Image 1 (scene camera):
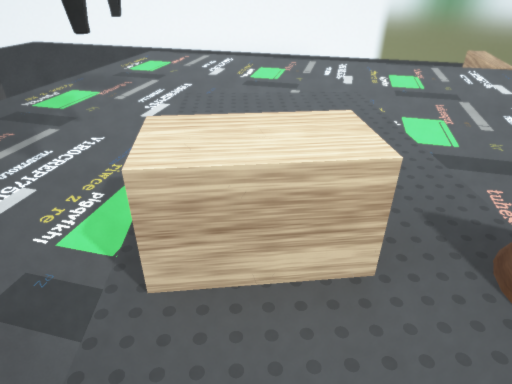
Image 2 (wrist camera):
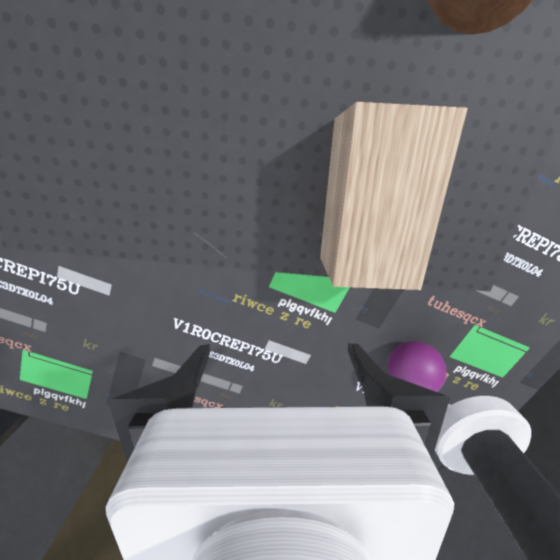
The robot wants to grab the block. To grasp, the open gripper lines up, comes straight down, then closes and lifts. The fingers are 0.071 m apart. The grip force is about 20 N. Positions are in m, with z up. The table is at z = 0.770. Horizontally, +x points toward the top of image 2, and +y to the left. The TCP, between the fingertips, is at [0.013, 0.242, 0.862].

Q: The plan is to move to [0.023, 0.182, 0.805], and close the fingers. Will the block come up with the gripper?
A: No.

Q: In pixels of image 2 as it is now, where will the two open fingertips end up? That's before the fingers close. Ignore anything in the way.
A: [313, 285] and [416, 284]
